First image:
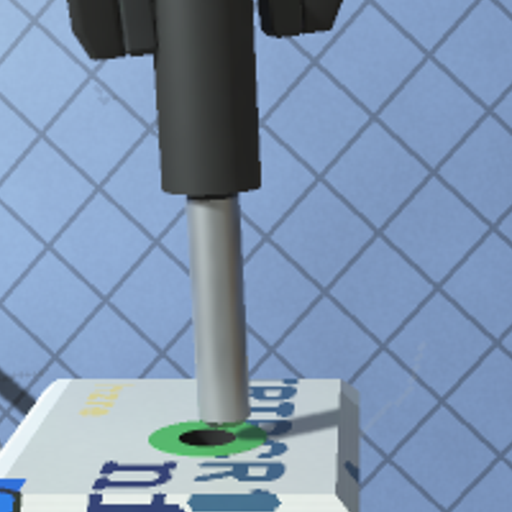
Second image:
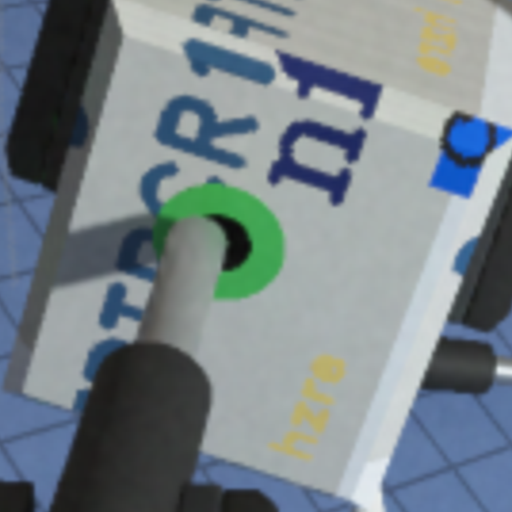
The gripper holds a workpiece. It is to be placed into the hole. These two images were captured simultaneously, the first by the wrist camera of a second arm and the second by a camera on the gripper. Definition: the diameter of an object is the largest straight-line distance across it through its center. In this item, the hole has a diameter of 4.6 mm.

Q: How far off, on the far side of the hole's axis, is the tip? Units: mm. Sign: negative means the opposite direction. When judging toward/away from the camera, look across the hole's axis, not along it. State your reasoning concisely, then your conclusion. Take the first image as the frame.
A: The first image: tip at [225, 423], hole at [208, 438]
The second image: tip at [198, 237], hole at [218, 242]
Let g be the gap along the axis, d the offset away from the first image's camera, and s the offset to the right in the first image
s ≈ 1.3 mm
In the first image it looks 1.1 mm out along the axis: 0.95 g + 0.3 d = 1.1
In the second image it looks 0.1 mm out along the axis: 0.53 g + 0.85 d + 0.09 s = 0.1
Solving: g = 1.4 mm, d = -0.9 mm
=> -0.9
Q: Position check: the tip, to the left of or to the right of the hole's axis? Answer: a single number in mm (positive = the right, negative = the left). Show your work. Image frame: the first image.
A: Tip at [225, 423], hole at [208, 438]
Gap along the axis ≈ 1.5 mm
Pushed straight in, it lands at [225, 441]
Its miss has a component of 17.2 px to the right
Scale that way ≈ 13.02 px/mm
Offset = 17.2 / 13.02 = 1.3 mm
=> 1.3
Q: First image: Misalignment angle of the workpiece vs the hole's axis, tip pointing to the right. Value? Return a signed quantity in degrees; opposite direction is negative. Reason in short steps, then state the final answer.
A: Tip at [225, 423]
30 mm back along its center line: [202, 20]
If it were straight, that would be at [214, 20]
The difference has a component of 12.1 px to the left
At about 14.08 px/mm, that's 12.1 / 14.08 = 0.9 mm
Its tail end leans asin(0.9 / 30) = 2° that way, so its tip points to the right
=> 2
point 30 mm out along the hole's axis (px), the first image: [196, 41]
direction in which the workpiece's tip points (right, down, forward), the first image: [0.03, 0.97, 0.26]
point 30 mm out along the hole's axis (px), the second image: [128, 507]
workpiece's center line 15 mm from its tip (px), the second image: [161, 363]
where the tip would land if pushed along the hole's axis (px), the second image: [202, 226]
